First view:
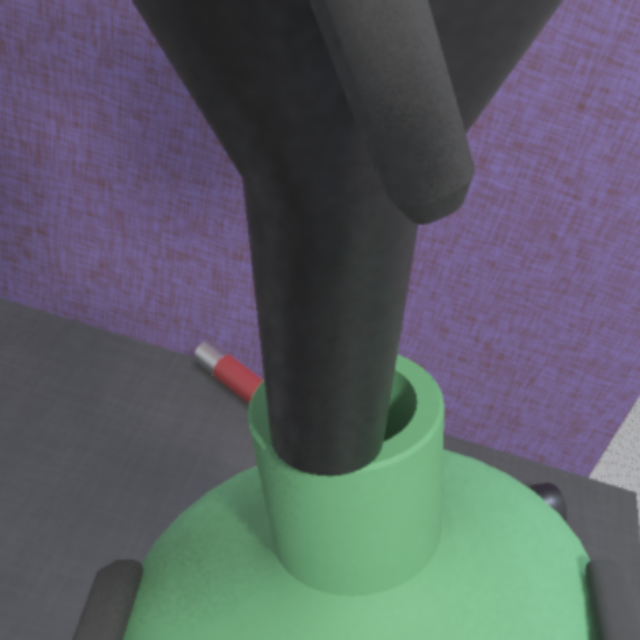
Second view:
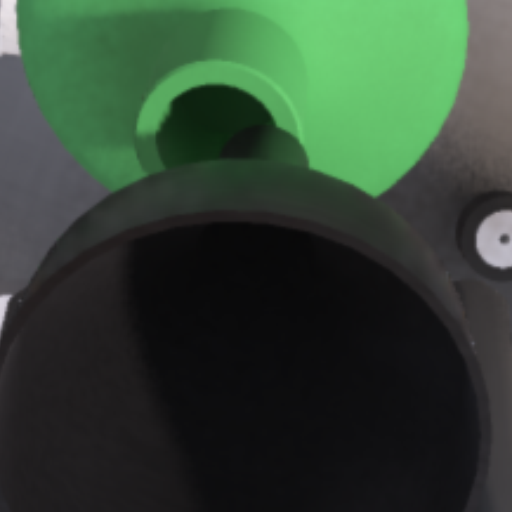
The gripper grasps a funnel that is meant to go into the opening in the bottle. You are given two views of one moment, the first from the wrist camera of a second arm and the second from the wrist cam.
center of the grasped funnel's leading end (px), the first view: (327, 436)
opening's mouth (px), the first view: (346, 402)
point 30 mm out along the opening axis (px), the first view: (317, 88)
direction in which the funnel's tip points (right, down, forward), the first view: [-0.11, 0.69, 0.71]
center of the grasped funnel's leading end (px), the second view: (263, 168)
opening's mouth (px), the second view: (217, 141)
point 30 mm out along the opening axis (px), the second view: (186, 276)
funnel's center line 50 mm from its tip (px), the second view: (242, 393)
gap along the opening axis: 0.7 mm
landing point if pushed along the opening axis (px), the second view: (264, 165)
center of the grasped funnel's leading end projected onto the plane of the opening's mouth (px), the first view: (328, 442)
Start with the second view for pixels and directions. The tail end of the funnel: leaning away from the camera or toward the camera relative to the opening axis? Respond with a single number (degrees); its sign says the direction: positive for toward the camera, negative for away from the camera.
6
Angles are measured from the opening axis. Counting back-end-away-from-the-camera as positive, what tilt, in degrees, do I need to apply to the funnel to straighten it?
6 degrees
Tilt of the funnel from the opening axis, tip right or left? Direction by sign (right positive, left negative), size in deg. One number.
-1
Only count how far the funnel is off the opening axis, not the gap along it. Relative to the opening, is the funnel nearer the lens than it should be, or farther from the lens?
Farther
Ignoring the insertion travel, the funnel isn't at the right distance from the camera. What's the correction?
Bring it closer to the camera.
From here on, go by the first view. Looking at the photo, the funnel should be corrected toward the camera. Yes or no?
No
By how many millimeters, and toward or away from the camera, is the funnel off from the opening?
5.7 mm toward the camera.
